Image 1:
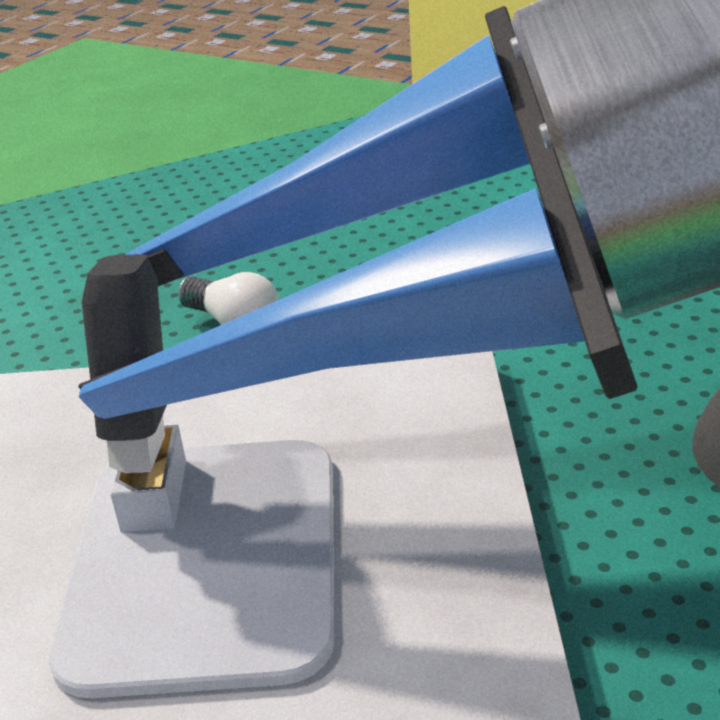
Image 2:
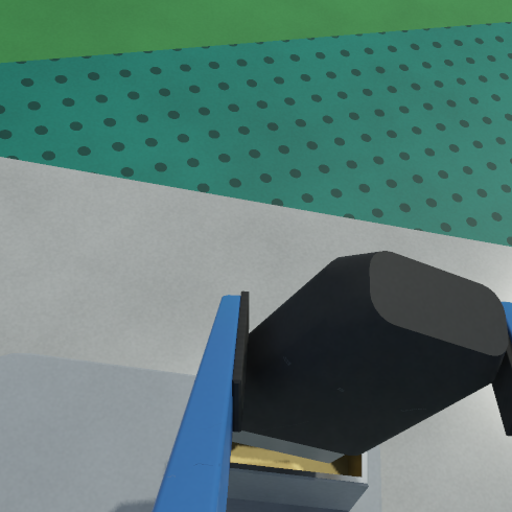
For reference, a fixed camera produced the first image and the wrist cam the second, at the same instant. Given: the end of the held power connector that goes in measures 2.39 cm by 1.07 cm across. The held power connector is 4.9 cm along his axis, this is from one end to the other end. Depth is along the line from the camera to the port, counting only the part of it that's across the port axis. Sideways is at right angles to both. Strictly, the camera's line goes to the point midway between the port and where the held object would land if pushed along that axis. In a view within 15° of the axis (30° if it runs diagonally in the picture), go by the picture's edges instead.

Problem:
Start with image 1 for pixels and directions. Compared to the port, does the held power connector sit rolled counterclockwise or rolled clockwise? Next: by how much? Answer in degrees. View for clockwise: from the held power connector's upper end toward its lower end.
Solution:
counterclockwise, 1 degree
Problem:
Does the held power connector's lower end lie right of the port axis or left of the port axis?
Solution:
left
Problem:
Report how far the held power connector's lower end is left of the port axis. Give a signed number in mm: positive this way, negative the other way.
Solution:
2
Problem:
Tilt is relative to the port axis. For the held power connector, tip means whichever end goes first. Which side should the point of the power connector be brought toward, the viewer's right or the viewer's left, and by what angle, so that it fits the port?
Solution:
The viewer's right, 7°
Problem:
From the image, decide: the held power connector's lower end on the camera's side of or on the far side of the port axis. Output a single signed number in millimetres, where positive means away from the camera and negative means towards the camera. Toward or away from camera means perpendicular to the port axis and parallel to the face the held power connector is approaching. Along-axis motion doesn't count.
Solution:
-6
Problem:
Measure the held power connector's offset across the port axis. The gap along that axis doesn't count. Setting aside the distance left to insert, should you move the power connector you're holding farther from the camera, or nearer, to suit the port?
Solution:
Farther
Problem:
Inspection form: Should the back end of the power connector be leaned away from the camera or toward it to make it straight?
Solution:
The back end should be leaned 15° toward the camera.
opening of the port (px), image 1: [145, 457]
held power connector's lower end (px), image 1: [137, 454]
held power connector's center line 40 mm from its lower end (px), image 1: [122, 301]
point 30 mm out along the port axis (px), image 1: [123, 362]
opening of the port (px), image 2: [297, 439]
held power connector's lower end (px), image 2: [271, 420]
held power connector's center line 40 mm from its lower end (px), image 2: [402, 330]
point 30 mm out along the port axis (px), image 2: [340, 361]
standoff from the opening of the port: 6 mm
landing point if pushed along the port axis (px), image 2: [264, 434]
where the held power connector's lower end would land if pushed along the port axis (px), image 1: [141, 472]
